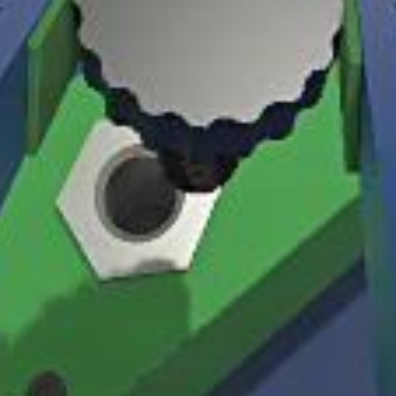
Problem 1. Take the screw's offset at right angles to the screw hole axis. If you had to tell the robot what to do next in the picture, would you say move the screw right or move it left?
I'd say move it left.
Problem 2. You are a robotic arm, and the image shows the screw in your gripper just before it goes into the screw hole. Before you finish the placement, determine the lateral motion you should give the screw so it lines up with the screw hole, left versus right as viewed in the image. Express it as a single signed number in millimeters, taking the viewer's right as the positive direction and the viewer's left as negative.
-7.8 mm
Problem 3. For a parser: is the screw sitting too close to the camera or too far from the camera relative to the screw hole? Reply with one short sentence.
It is too close to the camera.
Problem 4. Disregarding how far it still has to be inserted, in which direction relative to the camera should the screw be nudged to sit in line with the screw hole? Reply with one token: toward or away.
away
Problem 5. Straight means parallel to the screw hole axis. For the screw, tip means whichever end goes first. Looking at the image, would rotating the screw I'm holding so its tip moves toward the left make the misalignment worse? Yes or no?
Yes
